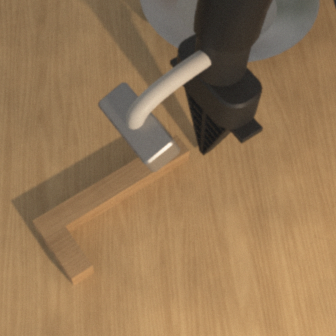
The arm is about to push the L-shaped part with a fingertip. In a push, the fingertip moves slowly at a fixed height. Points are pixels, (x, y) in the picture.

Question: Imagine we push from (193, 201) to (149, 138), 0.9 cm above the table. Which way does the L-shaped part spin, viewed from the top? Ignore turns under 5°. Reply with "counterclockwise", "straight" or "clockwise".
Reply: counterclockwise
